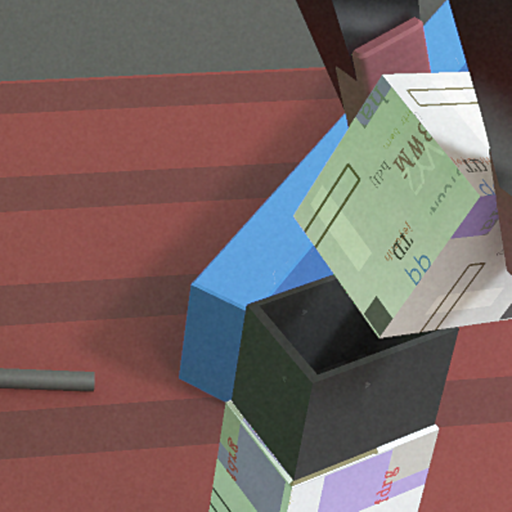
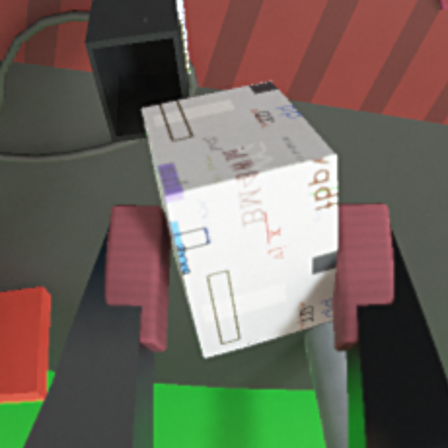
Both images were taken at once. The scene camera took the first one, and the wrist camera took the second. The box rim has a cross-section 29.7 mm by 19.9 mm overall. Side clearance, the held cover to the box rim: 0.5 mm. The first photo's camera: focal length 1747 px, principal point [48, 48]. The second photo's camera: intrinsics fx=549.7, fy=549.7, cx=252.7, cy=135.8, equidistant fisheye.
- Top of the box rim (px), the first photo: [352, 316]
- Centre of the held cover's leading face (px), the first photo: [416, 267]
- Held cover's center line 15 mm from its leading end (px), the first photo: [464, 198]
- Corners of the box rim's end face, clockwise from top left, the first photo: [246, 304], [388, 255], [459, 328], [312, 383]
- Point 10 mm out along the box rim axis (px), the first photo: [361, 272]
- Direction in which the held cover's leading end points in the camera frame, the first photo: [-0.36, 0.75, 0.56]
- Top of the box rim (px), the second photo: [142, 90]
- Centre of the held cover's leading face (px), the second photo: [218, 172]
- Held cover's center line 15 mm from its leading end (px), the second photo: [239, 215]
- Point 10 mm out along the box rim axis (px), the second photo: [142, 120]
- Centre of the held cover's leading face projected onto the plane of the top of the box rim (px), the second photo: [207, 92]
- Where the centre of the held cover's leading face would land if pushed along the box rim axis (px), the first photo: [390, 379]
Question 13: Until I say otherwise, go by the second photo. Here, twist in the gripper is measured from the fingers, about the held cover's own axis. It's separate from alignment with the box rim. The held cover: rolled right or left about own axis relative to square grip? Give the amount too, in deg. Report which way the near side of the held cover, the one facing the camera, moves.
4.9 degrees left
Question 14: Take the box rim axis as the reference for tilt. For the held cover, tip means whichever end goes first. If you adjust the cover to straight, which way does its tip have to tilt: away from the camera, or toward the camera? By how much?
Toward the camera, 16.8 degrees
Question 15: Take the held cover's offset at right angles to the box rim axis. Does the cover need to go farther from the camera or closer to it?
Closer to the camera, by 1.8 mm.
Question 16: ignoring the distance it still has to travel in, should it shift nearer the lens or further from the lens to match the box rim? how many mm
nearer the lens, 1.8 mm
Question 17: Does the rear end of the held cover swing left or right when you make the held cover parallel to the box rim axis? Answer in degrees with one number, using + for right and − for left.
-7.8
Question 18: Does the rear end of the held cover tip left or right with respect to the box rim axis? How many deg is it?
7.8 degrees right
